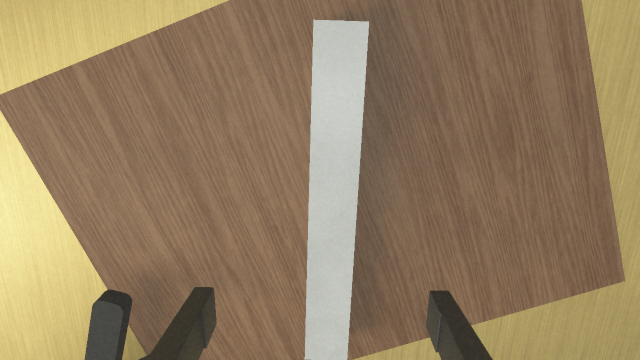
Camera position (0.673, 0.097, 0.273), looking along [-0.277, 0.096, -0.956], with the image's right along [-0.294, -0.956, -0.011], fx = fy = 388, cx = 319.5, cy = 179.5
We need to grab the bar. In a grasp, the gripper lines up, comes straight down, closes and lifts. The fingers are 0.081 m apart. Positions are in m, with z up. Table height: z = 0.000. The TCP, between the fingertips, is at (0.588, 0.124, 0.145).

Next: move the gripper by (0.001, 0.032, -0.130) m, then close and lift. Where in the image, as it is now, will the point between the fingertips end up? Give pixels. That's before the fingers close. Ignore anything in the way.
(279, 205)

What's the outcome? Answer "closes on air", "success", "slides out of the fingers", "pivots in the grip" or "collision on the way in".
collision on the way in

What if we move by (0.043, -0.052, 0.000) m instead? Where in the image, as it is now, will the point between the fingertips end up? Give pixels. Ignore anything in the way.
(430, 164)

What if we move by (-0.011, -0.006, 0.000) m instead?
(344, 326)
